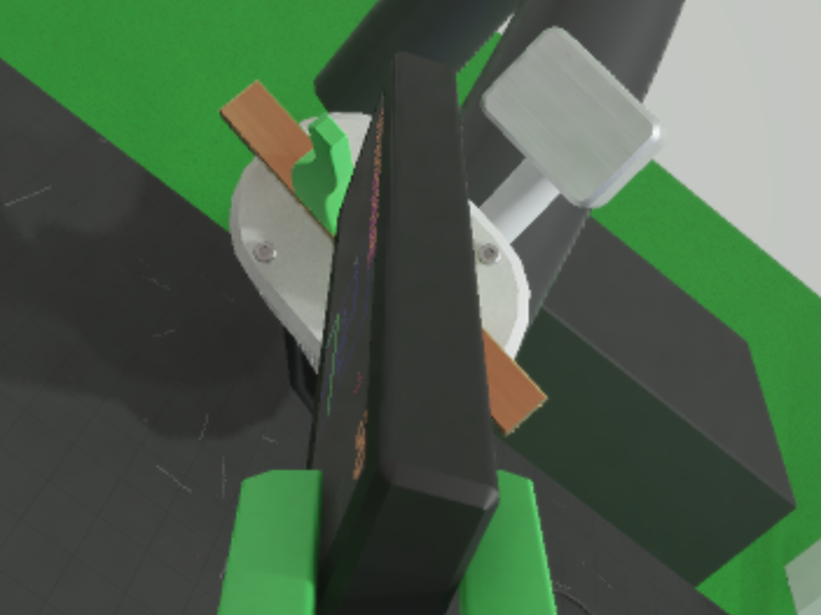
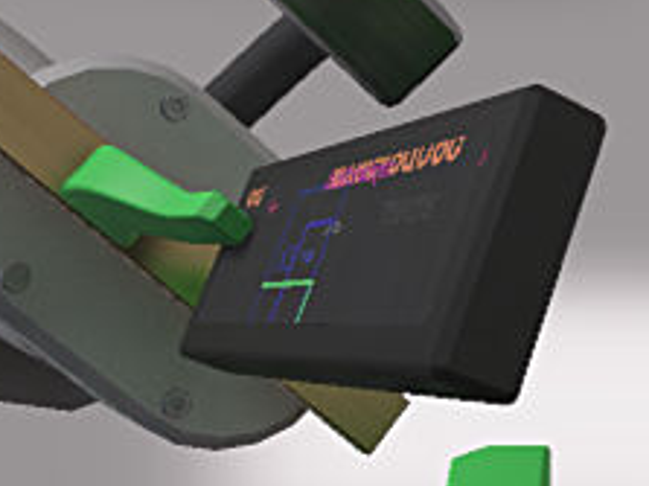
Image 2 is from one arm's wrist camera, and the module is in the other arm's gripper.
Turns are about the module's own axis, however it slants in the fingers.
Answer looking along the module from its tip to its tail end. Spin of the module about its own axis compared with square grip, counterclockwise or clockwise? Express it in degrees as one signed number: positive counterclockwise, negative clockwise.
18
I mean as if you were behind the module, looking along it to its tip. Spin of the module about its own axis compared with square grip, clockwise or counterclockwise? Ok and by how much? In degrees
Clockwise, 18 deg
